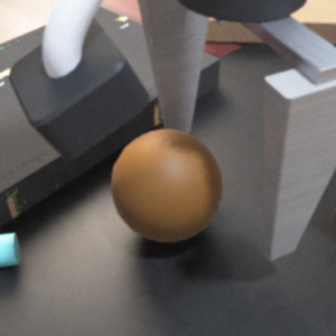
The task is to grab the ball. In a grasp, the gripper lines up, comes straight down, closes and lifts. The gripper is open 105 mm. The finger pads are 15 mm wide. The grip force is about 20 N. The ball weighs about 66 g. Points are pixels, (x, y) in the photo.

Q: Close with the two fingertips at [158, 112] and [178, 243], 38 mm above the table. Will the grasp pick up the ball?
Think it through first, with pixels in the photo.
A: Way in: clear.
The fingers overlap it by 22 mm from their tips.
Width at the pads: 57 mm
Once gripped, the pads press on it about 10° from head-on.
Weight: about 66 g
Center of mass: [167, 186], 0 mm horizontally from the middle of where it's gripped
The pads can hold that.
Answer: Yes.
